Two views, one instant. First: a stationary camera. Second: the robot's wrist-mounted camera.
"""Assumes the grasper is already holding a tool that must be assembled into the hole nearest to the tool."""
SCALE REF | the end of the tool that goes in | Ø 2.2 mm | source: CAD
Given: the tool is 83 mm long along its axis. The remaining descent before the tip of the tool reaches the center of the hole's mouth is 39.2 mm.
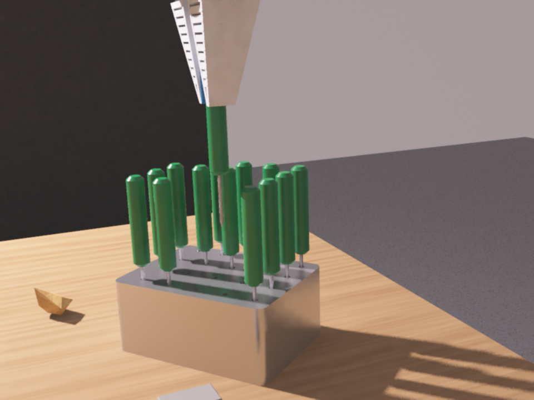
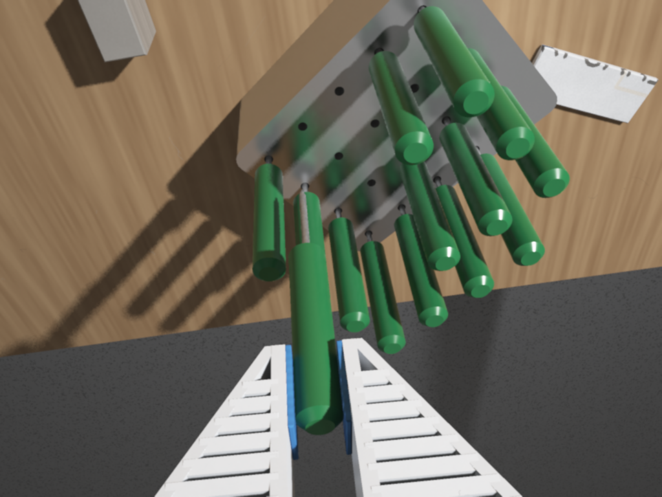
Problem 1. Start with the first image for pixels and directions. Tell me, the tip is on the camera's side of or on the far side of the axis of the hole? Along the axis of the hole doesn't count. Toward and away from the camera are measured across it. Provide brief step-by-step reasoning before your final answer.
The first image: tip at [222, 227], hole at [224, 294]
The second image: tip at [301, 190], hole at [302, 126]
Let g be the gap along the axis, d the offset away from the first image's camera, and s the offset to the right in the first image
s ≈ 0.5 mm
In the first image it looks 35.6 mm out along the axis: 0.93 g + 0.38 d = 35.6
In the second image it looks -2.1 mm across the axis (right is positive): 0.97 d - 0.25 s = -2.1
Solving: g = 39.1 mm, d = -2.0 mm
Answer: Camera's side

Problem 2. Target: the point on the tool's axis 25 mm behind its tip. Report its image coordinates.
[220, 181]

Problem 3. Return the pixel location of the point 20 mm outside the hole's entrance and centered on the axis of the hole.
[223, 260]

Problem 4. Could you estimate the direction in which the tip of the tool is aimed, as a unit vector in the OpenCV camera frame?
[0.03, 0.97, 0.24]

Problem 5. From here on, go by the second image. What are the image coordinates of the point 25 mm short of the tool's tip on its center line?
[305, 242]

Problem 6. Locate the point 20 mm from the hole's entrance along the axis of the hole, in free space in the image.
[305, 156]

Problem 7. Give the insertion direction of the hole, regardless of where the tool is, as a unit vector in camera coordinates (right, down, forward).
[-0.09, -0.67, 0.74]

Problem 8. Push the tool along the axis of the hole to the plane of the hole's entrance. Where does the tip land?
[296, 127]

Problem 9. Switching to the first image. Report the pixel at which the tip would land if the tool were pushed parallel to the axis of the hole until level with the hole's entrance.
[225, 295]

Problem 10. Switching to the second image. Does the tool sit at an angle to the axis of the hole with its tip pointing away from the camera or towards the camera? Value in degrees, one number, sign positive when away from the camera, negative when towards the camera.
0

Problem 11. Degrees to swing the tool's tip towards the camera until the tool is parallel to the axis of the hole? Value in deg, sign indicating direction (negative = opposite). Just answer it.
0
